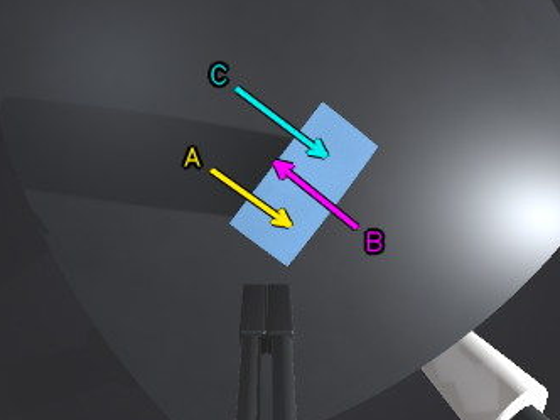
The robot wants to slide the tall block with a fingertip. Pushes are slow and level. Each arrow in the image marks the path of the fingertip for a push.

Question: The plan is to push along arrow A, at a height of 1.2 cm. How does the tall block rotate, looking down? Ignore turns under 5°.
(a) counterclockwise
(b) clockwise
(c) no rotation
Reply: a
